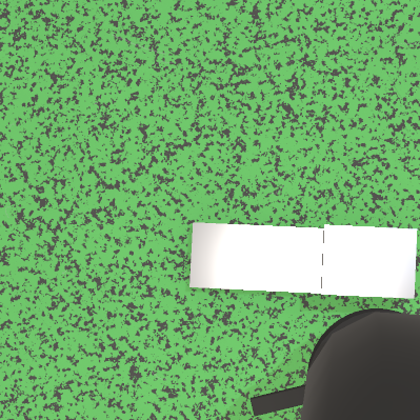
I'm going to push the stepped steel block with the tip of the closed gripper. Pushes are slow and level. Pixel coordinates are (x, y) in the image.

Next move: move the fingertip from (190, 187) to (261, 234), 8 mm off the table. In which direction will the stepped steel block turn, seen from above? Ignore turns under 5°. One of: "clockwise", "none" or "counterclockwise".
counterclockwise
